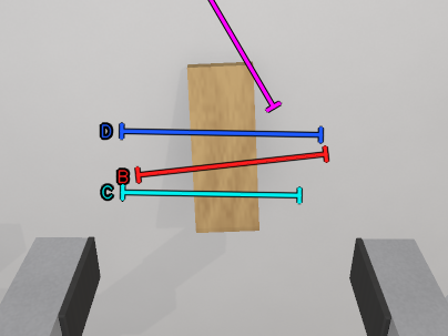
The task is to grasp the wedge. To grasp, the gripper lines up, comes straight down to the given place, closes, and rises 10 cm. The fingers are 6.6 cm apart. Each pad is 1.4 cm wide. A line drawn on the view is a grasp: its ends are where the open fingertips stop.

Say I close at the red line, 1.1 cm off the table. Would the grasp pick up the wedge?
Yes
